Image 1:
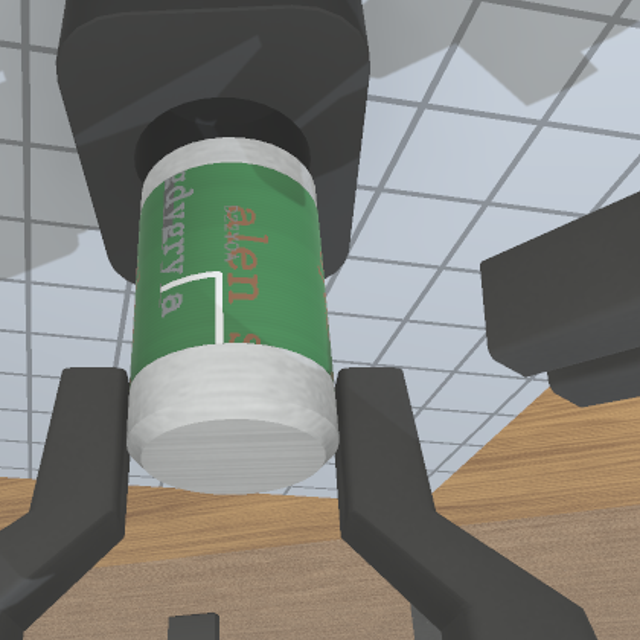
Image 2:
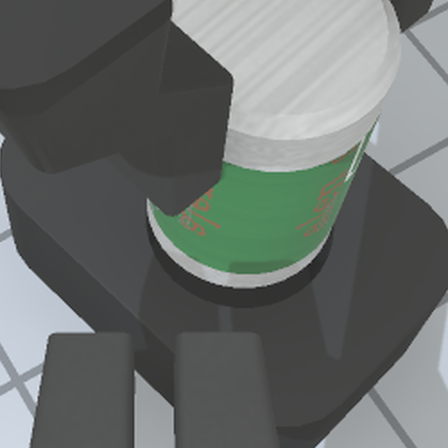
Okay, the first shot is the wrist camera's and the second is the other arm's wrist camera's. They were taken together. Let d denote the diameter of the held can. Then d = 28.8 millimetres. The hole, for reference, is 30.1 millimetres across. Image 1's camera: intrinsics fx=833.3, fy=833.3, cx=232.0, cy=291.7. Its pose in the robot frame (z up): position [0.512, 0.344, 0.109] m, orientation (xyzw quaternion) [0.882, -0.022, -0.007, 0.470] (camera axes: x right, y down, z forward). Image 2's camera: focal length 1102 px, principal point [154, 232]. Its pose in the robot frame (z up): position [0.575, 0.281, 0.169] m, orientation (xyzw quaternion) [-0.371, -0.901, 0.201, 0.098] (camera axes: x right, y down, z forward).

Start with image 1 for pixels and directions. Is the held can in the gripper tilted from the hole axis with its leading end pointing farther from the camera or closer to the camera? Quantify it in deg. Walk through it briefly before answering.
If it were straight, the held can would be seen about 49° from end-on
It's seen about 48° from end-on
Its tail end leans 49 - 48 = 1° closer to the camera, so its leading end points farther from the camera
Answer: 1° farther
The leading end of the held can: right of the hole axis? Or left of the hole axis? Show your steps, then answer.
Leading end at [228, 191], hole at [222, 163]
Gap along the axis ≈ 6.1 mm
Pushed straight in, it lands at [228, 163]
Its miss has a component of 6.0 px right
Scale that way ≈ 5.84 px/mm
Offset = 6.0 / 5.84 = 1.0 mm
Answer: right
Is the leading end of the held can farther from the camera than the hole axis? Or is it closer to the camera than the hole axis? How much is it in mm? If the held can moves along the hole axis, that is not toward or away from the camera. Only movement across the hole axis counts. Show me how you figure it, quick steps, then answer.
Image 1: leading end at [228, 191], hole at [222, 163]
Image 2: leading end at [238, 206], hole at [240, 220]
Let g be the gap along the axis, d the offset away from image 1's camera, and s the offset to the right in image 1
s ≈ 1.0 mm
In image 1 it looks 4.6 mm out along the axis: 0.73 g + 0.68 d = 4.6
In image 2 it looks -0.7 mm across the axis (right is positive): -0.82 d - 0.57 s = -0.7
Solving: g = 6.2 mm, d = 0.2 mm
Answer: 0.2 mm farther
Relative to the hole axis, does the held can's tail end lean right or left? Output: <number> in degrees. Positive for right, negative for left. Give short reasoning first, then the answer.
Leading end at [228, 191]
30 mm back along its center line: [231, 344]
If it were straight, that would be at [229, 346]
The difference has a component of 1.6 px right
At about 6.81 px/mm, that's 1.6 / 6.81 = 0.2 mm
Its tail end leans asin(0.2 / 30) = 0° that way
Answer: 0
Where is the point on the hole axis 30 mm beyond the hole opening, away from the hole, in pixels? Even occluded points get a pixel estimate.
[222, 311]
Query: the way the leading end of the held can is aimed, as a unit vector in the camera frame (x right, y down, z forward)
[-0.02, -0.82, 0.57]
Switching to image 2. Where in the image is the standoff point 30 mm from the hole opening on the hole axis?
[261, 122]
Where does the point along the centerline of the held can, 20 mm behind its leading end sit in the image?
[253, 142]
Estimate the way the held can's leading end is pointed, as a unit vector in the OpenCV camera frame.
[-0.03, 0.42, 0.91]
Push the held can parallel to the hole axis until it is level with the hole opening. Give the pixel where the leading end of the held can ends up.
[235, 223]
